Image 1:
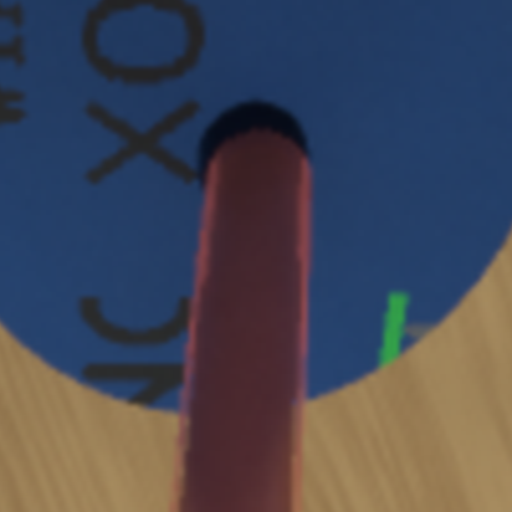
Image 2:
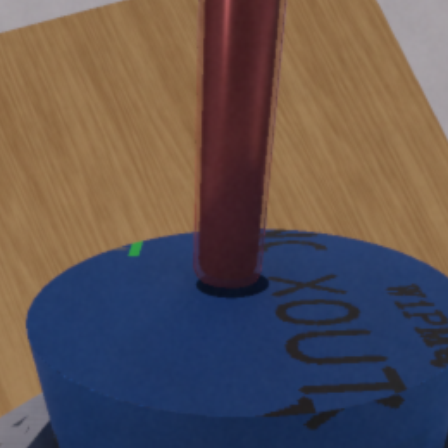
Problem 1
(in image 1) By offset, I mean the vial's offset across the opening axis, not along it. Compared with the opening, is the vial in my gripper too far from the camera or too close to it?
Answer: It's too far from the camera.

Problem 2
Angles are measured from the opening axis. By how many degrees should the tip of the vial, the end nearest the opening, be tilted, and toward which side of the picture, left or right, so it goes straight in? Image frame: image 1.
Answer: 5° to the left

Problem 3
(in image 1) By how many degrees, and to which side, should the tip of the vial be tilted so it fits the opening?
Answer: 5° to the left
